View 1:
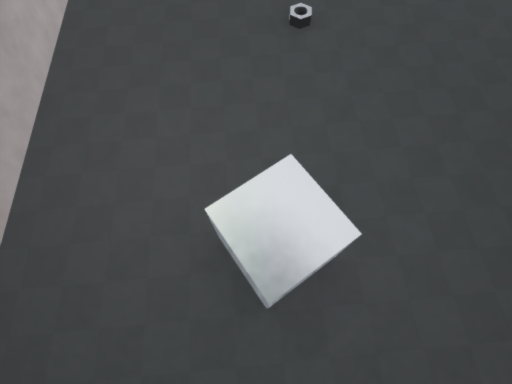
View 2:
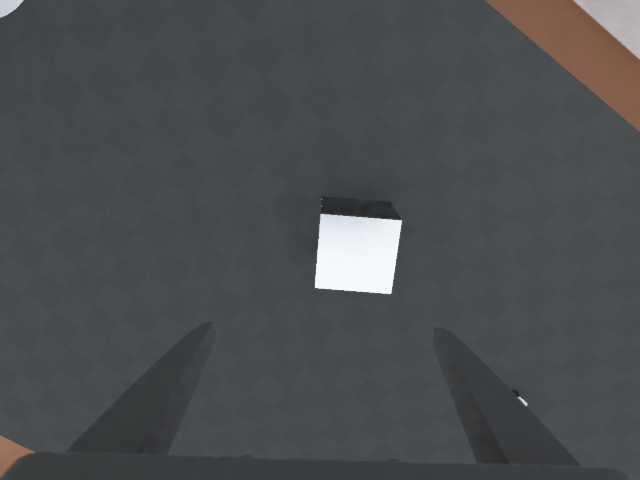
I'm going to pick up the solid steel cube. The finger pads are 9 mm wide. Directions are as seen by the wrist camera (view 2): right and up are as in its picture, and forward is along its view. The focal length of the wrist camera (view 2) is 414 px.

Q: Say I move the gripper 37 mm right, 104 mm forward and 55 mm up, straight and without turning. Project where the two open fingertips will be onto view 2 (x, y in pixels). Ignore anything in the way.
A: [305, 219] and [446, 222]

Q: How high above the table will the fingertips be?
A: 36 mm

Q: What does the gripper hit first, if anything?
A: Nothing
